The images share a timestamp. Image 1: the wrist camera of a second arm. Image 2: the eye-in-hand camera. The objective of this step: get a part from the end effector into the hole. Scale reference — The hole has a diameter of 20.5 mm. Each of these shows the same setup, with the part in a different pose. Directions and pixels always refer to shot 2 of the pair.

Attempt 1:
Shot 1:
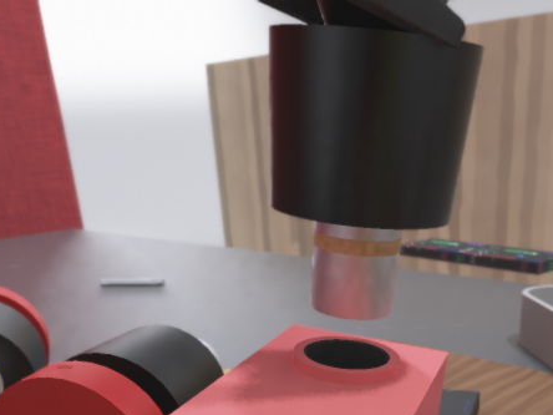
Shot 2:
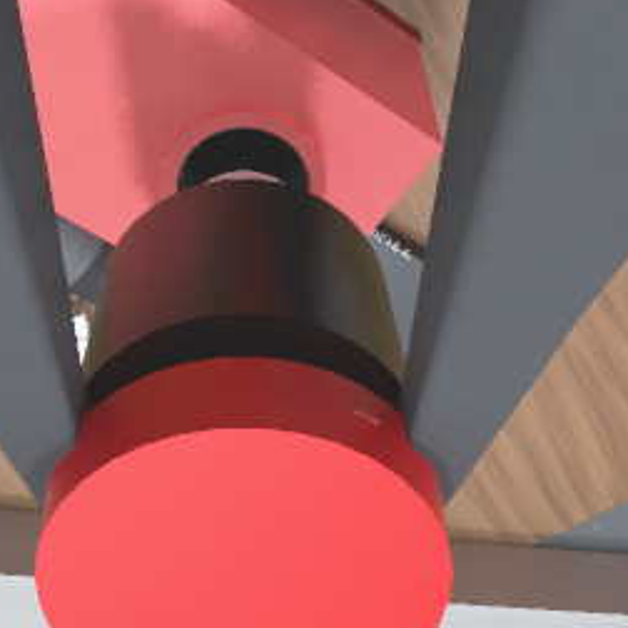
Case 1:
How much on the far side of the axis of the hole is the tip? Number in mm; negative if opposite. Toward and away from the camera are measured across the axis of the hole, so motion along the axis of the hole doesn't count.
0

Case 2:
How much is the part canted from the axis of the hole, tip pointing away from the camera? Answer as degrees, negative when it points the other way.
0
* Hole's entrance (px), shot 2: (243, 189)

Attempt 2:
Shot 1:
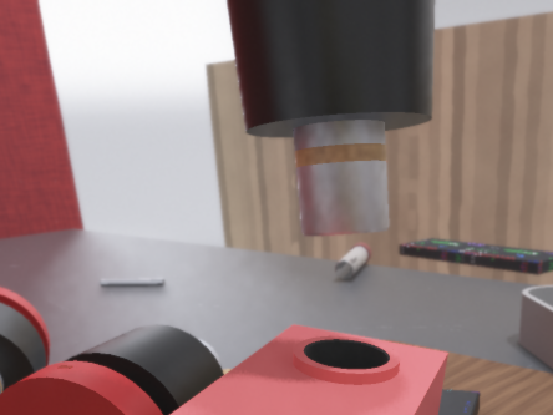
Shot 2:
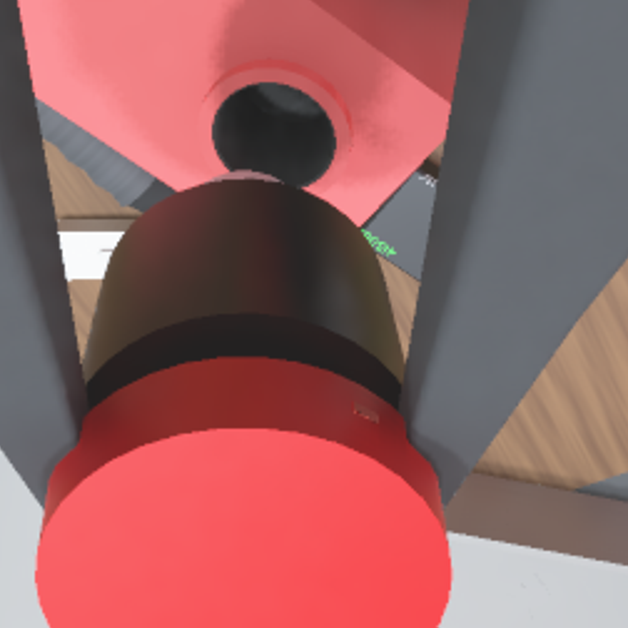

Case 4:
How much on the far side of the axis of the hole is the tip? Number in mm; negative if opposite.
-3

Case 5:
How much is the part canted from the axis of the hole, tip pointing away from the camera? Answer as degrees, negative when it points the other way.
9
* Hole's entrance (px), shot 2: (273, 139)

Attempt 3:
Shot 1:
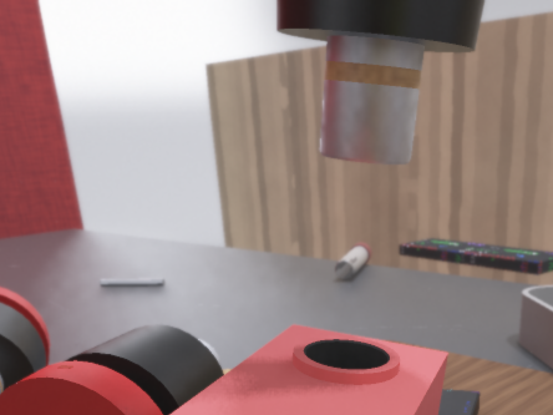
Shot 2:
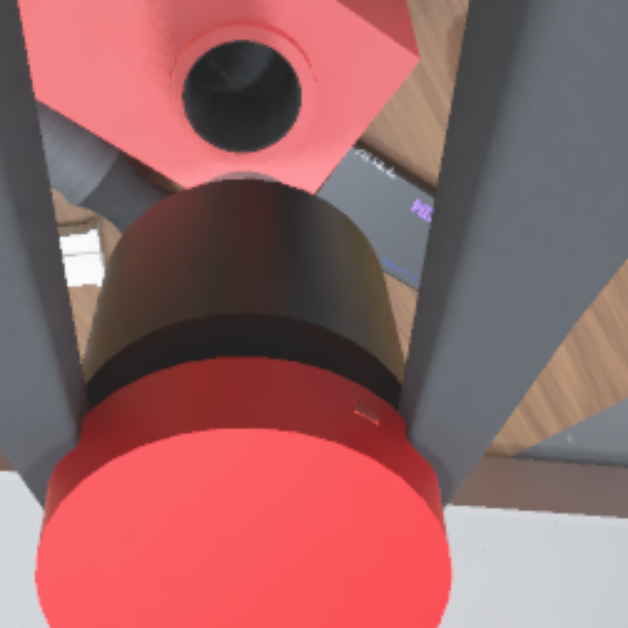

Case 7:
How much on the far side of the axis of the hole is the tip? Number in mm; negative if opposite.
0

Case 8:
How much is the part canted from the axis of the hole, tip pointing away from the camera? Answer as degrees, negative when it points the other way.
0
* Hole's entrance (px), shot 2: (242, 98)

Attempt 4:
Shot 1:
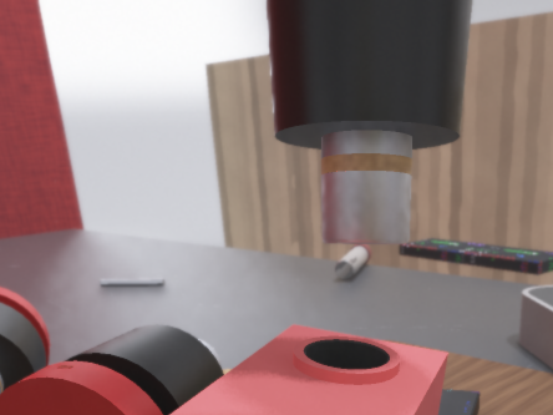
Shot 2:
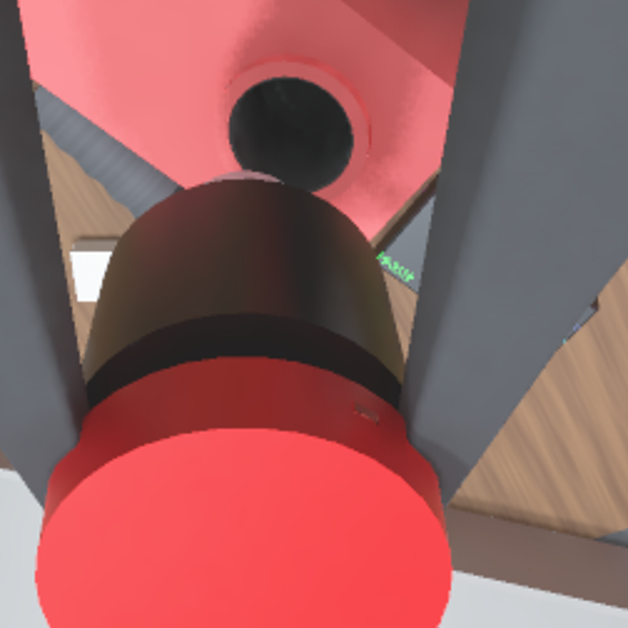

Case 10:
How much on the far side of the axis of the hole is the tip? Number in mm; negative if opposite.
2

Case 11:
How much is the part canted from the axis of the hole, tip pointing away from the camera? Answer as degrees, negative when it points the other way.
5
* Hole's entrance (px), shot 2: (290, 137)

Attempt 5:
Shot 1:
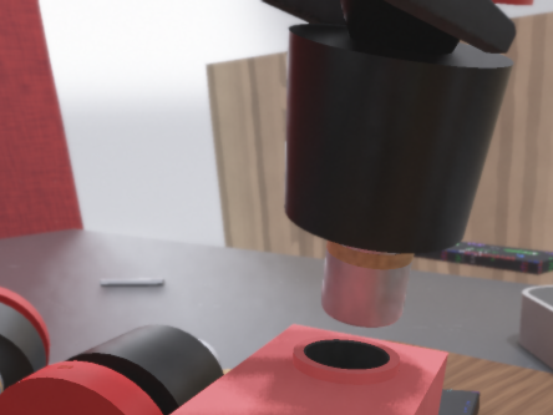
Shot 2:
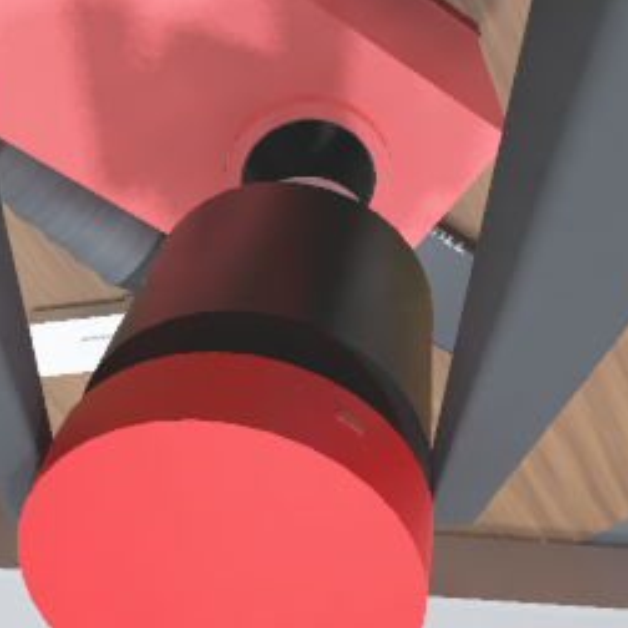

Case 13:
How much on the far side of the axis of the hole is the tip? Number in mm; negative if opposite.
2

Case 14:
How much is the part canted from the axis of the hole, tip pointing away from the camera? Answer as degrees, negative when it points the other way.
2
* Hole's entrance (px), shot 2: (308, 181)

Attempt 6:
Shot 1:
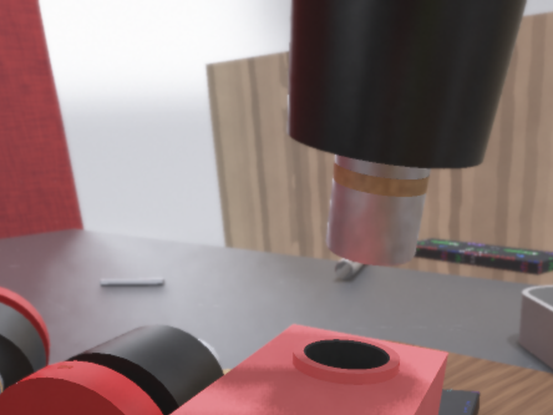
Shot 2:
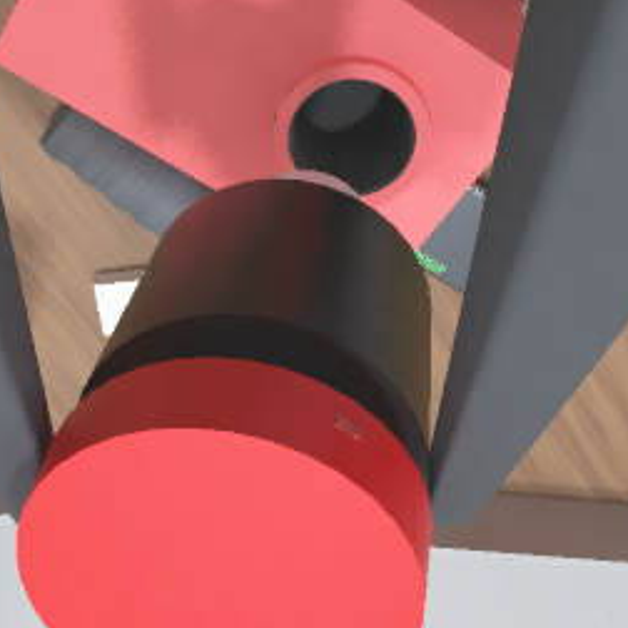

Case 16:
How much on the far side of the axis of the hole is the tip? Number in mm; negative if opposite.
1

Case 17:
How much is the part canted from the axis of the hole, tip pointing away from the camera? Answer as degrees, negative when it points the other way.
0
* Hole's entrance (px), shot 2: (351, 139)
